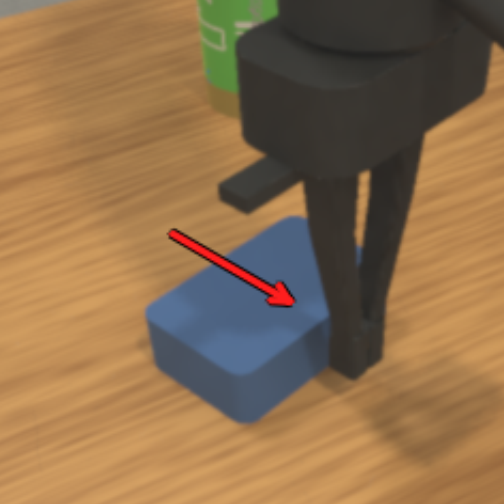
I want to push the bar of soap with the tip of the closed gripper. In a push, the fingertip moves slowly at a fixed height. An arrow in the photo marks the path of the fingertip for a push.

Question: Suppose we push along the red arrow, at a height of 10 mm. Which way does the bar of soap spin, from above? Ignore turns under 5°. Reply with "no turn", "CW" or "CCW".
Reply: CW

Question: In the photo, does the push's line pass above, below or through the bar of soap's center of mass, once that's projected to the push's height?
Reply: Above it

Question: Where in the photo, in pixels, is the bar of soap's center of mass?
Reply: (271, 314)

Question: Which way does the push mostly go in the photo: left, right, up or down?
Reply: right
